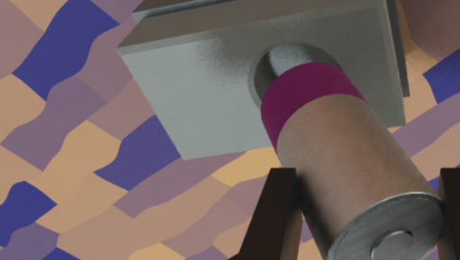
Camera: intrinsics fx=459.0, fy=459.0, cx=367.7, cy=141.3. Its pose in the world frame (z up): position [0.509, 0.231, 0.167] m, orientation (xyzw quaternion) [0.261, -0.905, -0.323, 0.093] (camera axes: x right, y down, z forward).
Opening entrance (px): [299, 88]
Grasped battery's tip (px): [308, 104]
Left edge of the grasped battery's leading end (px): [260, 105]
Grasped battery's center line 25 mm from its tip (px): [342, 162]
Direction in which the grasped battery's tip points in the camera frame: [-0.41, -0.59, 0.69]
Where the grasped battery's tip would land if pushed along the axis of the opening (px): [313, 77]

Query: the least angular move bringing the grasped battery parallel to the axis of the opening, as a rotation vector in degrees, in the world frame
[-12, 21, 0]

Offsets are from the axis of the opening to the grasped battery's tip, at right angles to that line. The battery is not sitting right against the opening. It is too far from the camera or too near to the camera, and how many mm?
Too near to the camera, by 5 mm.

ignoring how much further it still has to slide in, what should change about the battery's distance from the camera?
make it farther

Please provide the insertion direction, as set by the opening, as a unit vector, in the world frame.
[0.00, 0.00, -1.00]

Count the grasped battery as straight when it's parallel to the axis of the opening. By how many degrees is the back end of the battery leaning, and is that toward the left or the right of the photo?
24°, toward the right.

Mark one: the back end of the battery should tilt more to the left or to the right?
left

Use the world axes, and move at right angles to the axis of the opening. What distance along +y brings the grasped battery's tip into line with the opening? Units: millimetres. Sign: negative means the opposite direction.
+5
